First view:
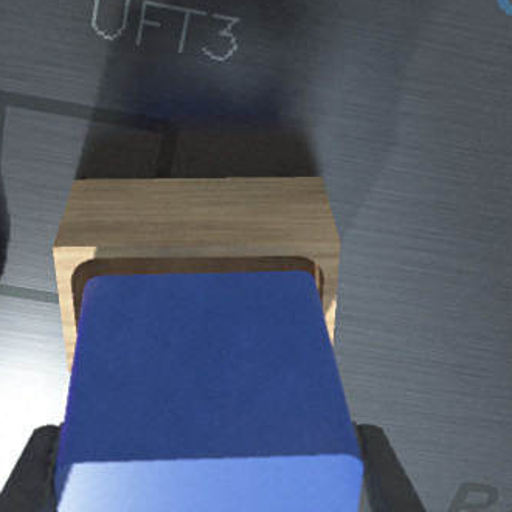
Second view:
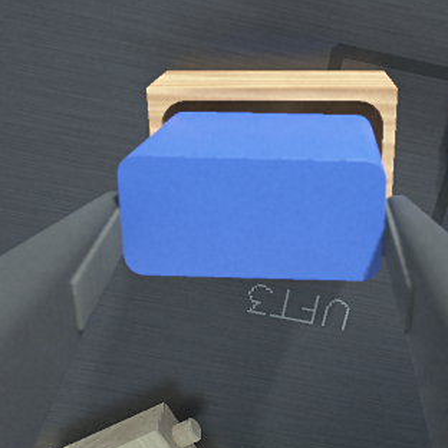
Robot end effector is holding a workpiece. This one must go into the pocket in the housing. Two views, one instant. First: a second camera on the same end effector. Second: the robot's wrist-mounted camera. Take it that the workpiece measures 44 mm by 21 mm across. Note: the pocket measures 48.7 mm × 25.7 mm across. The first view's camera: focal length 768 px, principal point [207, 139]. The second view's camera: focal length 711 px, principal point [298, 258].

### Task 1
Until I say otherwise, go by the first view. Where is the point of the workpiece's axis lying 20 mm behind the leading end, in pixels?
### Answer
[204, 395]

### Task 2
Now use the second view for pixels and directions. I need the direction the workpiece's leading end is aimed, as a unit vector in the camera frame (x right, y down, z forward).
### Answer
[0.04, -0.36, 0.93]

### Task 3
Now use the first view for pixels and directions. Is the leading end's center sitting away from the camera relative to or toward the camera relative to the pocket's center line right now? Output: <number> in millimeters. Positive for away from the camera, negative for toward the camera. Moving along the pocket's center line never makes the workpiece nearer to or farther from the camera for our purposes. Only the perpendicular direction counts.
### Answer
0

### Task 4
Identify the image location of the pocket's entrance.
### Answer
[197, 311]

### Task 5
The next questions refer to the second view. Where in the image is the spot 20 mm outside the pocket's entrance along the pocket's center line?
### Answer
[269, 184]

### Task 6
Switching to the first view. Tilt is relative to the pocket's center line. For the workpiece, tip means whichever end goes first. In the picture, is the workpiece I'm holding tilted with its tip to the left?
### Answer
Yes

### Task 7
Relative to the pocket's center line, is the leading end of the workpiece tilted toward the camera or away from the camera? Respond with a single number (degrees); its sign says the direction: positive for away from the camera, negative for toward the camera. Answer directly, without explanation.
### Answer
-1

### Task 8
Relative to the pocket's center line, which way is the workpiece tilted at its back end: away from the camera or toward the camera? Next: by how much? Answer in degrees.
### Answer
1° away

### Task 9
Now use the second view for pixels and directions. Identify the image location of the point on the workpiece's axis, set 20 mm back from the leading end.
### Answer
[262, 185]

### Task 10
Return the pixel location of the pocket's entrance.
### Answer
[272, 158]

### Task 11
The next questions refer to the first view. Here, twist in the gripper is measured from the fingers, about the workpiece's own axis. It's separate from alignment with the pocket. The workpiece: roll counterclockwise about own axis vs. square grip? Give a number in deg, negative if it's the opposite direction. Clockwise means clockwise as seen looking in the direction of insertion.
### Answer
0

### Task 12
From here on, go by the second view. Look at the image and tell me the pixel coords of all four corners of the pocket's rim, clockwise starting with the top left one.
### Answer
[159, 100], [384, 100], [379, 213], [167, 213]

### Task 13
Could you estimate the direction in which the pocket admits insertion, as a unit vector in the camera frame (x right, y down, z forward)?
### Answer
[0.00, -0.39, 0.92]

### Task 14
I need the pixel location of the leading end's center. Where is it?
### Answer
[270, 161]

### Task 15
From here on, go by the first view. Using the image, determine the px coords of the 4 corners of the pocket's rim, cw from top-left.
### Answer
[67, 258], [325, 255], [318, 359], [79, 362]

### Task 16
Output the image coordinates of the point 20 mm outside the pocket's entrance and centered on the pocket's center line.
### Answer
[196, 386]

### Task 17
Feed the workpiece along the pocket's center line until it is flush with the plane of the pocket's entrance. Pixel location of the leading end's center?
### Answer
[200, 310]

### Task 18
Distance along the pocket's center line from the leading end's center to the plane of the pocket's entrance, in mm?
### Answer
2 mm

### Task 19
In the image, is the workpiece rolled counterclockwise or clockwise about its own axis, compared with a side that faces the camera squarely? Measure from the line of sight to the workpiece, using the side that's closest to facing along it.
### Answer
clockwise

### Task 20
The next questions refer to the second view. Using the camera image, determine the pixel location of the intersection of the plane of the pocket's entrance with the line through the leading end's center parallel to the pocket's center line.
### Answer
[270, 159]

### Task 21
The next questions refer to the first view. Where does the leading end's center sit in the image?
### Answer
[200, 316]

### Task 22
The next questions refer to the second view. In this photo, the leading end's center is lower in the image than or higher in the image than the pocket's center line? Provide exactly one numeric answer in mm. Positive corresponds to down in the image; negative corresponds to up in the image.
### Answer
0
